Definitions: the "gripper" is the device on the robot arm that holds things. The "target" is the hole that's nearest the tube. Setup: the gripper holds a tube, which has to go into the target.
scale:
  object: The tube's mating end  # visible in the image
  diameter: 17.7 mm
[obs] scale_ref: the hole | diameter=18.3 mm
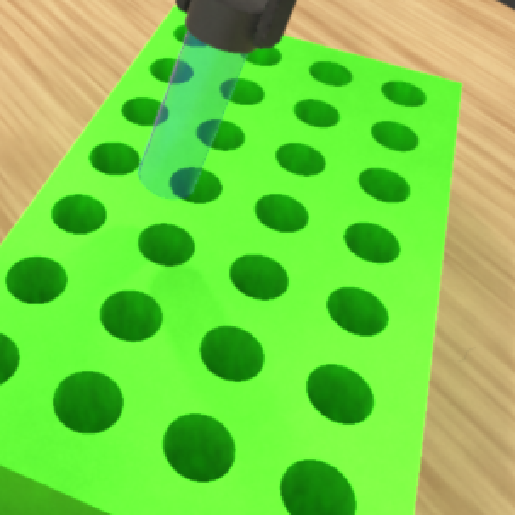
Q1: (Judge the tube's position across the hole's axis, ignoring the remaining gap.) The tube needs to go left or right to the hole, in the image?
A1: Right
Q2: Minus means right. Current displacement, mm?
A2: 3.2 mm
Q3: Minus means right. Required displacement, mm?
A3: -3.2 mm
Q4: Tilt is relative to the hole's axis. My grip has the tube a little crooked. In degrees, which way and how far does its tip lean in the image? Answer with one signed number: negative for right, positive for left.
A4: 10.2°
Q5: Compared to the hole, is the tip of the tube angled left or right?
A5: Left.
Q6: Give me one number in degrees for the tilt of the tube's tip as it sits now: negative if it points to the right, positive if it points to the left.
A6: +10.2°
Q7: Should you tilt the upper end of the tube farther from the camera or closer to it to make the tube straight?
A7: closer
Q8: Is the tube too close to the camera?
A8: No.
